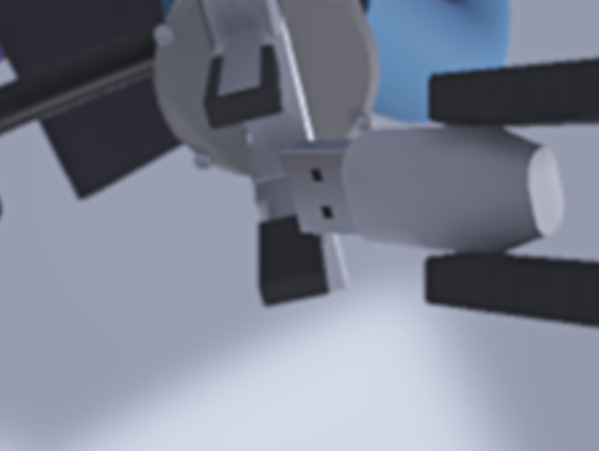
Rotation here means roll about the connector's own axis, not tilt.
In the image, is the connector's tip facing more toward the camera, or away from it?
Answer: Away
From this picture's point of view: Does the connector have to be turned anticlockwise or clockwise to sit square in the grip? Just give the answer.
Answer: Clockwise
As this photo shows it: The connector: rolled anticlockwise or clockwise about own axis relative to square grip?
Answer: Anticlockwise
